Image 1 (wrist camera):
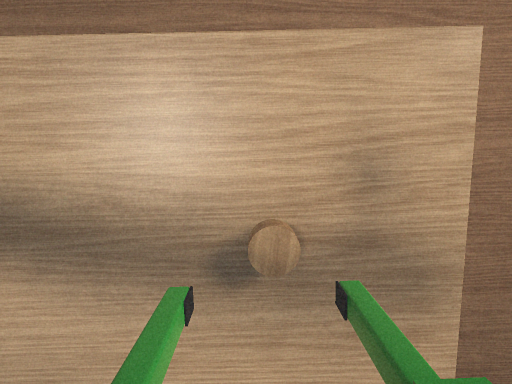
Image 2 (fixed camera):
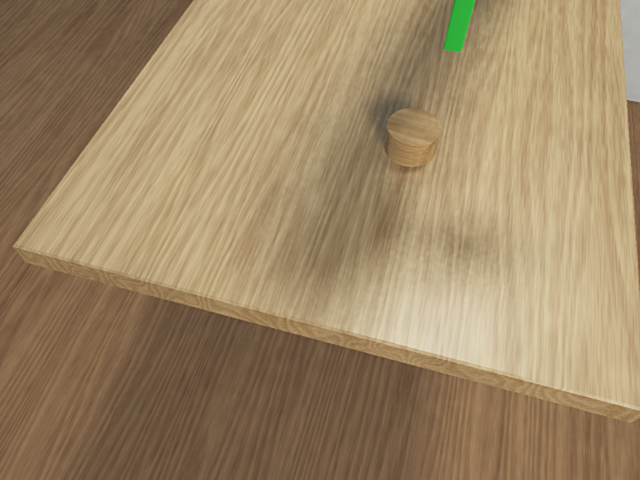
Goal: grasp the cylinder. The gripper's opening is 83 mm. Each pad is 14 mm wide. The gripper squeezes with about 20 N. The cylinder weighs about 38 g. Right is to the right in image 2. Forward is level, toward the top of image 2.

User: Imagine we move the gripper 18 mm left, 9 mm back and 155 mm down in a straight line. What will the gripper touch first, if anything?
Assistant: The table
